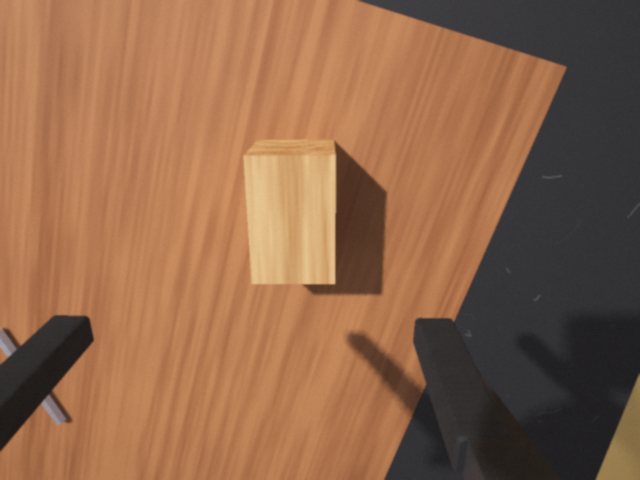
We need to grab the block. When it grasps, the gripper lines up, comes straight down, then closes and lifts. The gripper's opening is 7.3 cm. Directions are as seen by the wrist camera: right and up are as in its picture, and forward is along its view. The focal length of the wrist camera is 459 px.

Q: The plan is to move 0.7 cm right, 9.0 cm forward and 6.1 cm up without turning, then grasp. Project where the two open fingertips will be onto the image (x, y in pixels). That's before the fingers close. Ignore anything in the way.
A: (213, 144) and (385, 145)

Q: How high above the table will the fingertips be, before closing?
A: 1.0 cm

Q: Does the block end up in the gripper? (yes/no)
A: yes

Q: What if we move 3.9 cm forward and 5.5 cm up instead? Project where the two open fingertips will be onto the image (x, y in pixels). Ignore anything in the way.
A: (154, 127) and (387, 128)

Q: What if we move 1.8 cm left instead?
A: (15, 328) and (335, 330)

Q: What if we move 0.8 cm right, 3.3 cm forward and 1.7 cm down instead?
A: (174, 365) and (418, 367)

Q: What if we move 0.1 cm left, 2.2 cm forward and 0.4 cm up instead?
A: (129, 297) and (394, 299)

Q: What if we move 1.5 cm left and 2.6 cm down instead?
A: (26, 443) and (346, 446)

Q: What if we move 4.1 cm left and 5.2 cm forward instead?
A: (48, 298) and (261, 300)

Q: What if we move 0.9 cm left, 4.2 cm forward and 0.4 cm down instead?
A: (128, 315) and (357, 317)

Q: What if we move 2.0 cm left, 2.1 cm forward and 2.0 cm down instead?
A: (57, 384) and (322, 386)
